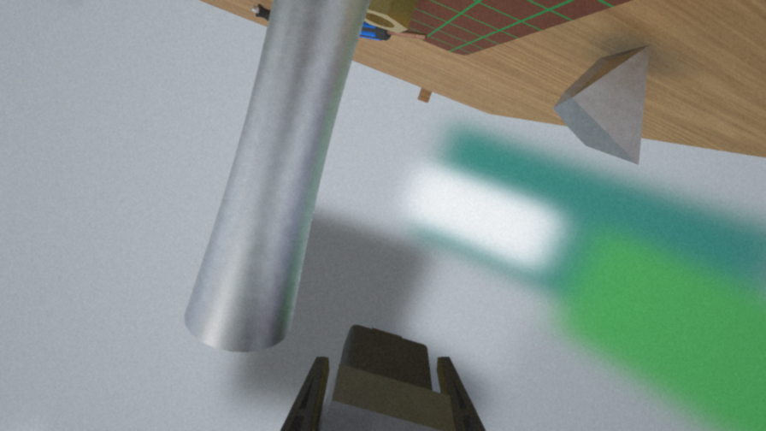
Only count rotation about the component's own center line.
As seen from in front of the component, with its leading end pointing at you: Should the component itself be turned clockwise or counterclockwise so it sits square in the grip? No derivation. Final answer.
clockwise
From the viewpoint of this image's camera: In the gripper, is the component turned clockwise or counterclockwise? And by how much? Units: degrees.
clockwise, 19 deg
